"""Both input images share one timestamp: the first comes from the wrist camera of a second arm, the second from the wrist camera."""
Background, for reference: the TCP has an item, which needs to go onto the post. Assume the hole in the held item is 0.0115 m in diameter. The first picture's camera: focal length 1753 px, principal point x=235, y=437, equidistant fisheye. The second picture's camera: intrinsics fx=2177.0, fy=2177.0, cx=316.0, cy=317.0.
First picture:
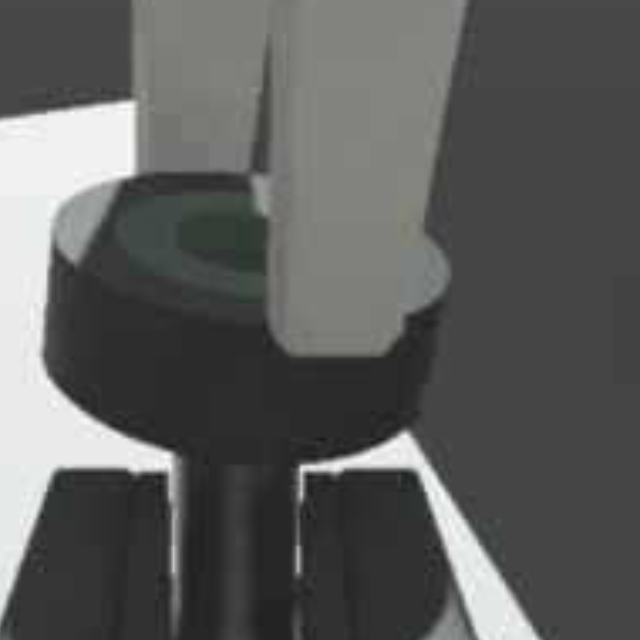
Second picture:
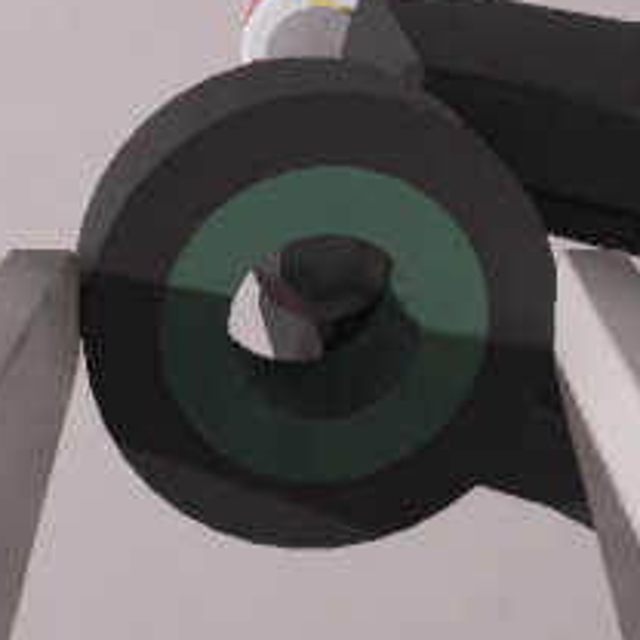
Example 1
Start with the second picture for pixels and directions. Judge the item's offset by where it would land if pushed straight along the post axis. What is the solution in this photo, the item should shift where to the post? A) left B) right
B
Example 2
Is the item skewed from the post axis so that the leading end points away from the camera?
Yes
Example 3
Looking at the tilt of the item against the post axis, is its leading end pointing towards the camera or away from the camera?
Away
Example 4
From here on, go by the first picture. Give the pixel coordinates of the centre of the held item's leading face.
x=233, y=376
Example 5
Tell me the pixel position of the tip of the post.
x=235, y=415
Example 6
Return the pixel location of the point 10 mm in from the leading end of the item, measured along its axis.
x=250, y=250
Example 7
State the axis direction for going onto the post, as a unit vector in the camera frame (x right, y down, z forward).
[0.00, 0.94, 0.35]
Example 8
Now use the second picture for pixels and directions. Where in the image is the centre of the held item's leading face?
x=297, y=274
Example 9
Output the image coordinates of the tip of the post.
x=321, y=264
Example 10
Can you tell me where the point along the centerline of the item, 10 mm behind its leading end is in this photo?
x=323, y=324
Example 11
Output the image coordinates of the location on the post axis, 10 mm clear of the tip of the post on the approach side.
x=322, y=325
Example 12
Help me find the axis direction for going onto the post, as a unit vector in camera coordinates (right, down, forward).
[0.00, -0.39, 0.92]
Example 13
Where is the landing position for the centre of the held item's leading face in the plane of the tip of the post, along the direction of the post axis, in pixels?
x=297, y=260
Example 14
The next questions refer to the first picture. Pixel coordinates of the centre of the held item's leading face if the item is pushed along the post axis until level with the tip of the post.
x=233, y=408
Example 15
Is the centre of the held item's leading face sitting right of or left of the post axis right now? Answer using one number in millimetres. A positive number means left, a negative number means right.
0.2
